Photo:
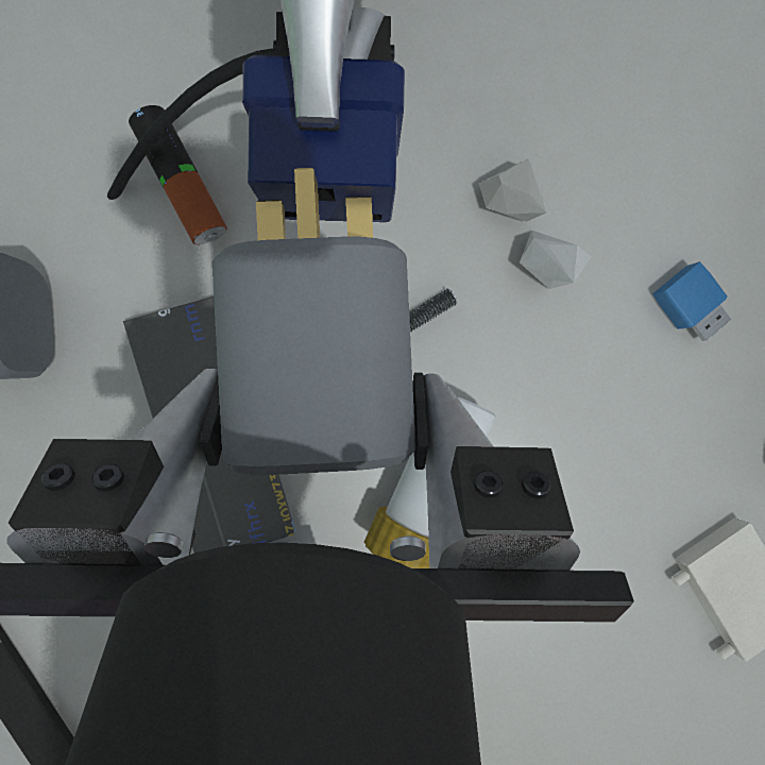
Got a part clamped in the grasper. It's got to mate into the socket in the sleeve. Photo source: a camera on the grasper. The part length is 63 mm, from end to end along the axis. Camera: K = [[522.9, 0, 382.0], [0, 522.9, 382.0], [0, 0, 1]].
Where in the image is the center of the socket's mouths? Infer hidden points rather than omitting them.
(326, 204)
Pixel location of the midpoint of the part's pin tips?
(310, 186)
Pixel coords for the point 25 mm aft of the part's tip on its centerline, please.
(315, 295)
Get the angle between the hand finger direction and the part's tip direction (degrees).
44°
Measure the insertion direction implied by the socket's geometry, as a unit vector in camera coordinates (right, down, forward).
[0.02, -1.00, -0.02]
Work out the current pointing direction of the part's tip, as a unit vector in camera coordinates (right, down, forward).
[-0.05, -1.00, -0.02]
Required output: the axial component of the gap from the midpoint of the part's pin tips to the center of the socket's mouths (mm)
1 mm
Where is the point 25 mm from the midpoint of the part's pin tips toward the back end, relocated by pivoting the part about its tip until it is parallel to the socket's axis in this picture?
(307, 295)
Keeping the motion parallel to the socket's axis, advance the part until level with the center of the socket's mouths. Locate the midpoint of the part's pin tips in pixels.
(310, 181)
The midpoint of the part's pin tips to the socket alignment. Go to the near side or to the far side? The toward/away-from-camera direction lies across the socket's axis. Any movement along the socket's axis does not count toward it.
Far side
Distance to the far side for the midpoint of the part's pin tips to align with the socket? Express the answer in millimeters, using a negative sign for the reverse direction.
16
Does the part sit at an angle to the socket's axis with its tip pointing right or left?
Left
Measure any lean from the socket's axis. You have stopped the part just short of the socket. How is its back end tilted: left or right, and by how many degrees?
Right, 4°
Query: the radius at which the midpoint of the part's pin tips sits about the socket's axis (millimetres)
16 mm
